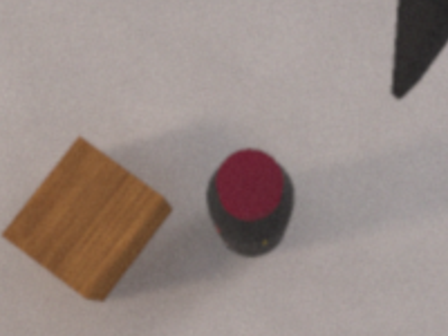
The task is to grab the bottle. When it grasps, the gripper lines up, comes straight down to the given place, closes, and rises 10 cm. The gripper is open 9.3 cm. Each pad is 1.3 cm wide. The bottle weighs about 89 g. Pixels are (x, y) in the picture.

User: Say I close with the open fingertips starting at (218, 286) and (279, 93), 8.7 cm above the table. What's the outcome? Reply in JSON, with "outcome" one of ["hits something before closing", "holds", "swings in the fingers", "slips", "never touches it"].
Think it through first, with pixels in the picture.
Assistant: Way in: clear.
The fingers overlap it by 2.2 cm from their tips.
Width at the pads: 3.1 cm
Once gripped, the pads press on it about 25° from head-on.
Weight: about 89 g
Center of mass: (251, 207), 0.1 cm horizontally from the middle of where it's gripped
The pads can hold that.
Answer: {"outcome": "holds"}
